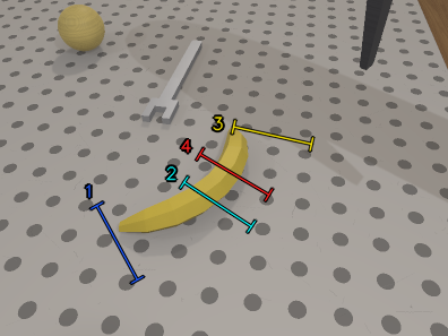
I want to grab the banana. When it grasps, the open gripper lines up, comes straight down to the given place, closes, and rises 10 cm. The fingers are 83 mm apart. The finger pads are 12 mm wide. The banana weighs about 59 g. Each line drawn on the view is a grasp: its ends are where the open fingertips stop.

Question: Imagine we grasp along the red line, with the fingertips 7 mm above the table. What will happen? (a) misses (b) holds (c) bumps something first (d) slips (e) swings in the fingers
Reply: b
